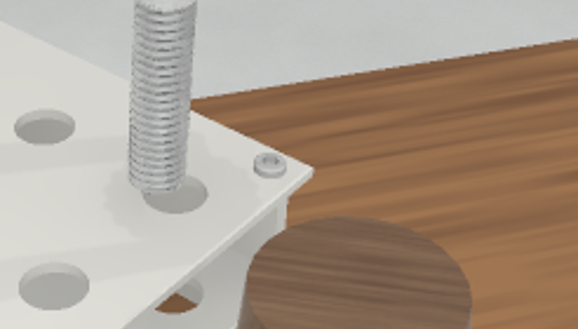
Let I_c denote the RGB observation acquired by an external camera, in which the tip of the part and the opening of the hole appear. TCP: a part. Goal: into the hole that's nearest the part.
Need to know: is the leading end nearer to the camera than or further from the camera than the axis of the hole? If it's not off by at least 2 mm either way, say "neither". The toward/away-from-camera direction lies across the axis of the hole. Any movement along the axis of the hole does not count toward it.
neither

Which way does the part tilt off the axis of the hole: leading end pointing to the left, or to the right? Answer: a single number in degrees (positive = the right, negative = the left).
-1.9

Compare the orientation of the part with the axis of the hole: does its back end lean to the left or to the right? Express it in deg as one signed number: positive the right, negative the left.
1.9

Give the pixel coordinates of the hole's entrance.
[175, 193]

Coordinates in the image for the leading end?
[156, 177]

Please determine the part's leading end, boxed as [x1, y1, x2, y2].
[128, 161, 184, 195]

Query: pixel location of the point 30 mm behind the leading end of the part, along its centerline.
[164, 23]

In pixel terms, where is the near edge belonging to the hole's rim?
[174, 213]

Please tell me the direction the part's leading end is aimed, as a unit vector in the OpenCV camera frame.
[-0.06, 0.80, 0.60]

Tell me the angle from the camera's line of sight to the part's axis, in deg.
53.1 deg

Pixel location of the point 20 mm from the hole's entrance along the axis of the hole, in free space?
[177, 95]

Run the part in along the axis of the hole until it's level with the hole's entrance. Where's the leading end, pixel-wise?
[156, 190]

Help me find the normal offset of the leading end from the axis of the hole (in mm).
3.2 mm

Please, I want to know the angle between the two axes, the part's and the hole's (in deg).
2.1 deg
